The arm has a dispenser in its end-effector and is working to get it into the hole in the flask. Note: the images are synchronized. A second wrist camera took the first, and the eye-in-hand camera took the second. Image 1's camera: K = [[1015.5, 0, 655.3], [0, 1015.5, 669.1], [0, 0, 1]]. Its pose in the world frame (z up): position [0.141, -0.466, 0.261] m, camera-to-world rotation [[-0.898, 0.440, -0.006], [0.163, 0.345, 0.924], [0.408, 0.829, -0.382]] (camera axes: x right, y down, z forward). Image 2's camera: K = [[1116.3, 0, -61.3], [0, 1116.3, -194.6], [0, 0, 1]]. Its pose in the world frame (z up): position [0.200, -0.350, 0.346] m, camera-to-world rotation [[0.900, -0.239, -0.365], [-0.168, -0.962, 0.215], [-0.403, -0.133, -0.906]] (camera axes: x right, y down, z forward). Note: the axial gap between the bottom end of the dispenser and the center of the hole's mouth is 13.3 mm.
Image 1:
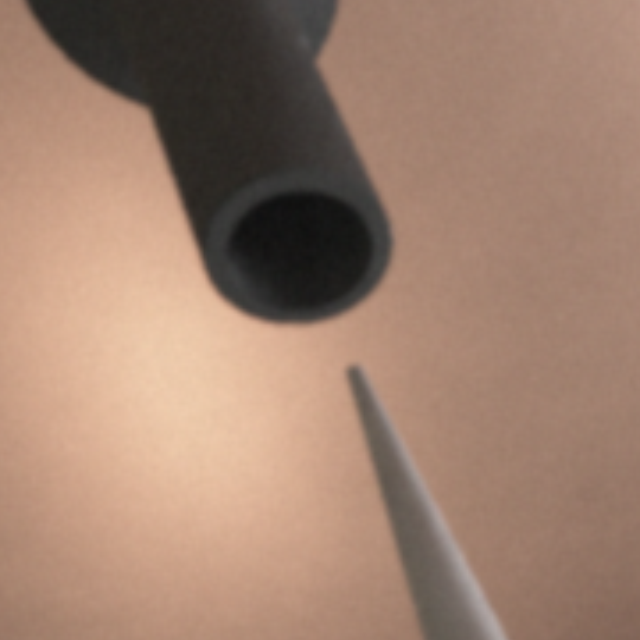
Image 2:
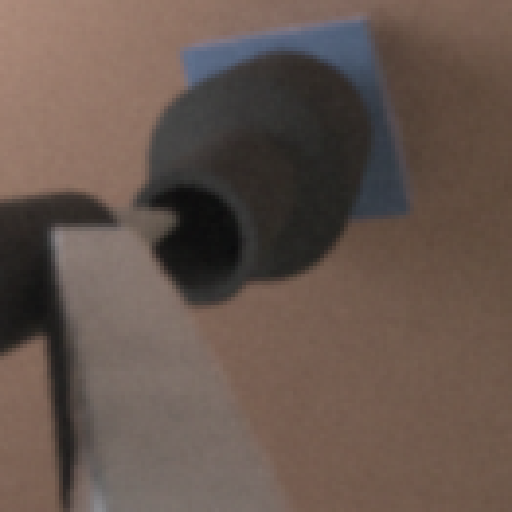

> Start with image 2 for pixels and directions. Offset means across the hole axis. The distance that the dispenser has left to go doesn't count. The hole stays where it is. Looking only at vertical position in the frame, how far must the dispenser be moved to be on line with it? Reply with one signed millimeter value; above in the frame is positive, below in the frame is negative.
-5 mm
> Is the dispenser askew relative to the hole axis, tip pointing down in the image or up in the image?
down
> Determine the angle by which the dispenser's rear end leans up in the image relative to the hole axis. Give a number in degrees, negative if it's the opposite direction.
7
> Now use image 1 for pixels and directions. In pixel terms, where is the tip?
(354, 370)
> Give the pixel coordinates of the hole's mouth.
(302, 254)
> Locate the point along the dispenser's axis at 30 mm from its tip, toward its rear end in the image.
(448, 604)
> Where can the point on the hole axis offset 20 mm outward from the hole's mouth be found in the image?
(355, 384)
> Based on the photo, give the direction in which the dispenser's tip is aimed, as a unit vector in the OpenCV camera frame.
[-0.40, -0.88, 0.26]
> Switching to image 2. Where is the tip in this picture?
(168, 219)
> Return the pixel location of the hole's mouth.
(191, 236)
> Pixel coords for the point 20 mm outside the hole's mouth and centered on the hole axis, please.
(162, 267)
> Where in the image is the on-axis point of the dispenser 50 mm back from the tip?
(67, 251)
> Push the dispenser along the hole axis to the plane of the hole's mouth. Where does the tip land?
(187, 202)
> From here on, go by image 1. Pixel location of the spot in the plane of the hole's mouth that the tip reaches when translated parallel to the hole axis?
(320, 287)
